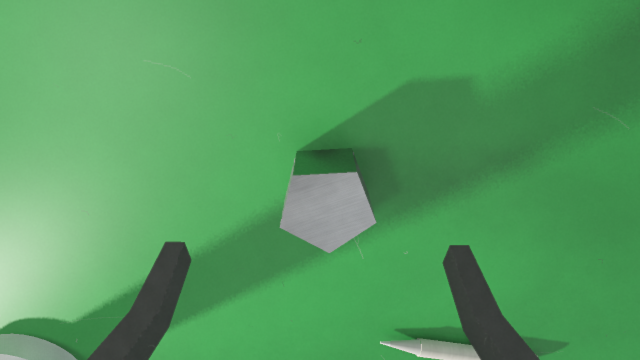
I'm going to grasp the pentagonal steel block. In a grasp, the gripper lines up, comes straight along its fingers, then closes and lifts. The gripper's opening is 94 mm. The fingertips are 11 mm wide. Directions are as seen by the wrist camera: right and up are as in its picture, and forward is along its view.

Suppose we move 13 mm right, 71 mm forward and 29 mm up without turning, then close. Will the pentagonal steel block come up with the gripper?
Yes.

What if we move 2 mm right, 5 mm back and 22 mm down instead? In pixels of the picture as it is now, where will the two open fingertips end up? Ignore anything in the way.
[190, 315] and [457, 318]

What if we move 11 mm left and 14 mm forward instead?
[175, 244] and [407, 247]

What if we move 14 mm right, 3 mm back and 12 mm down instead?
[225, 285] and [489, 288]

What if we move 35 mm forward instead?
[216, 236] and [419, 238]
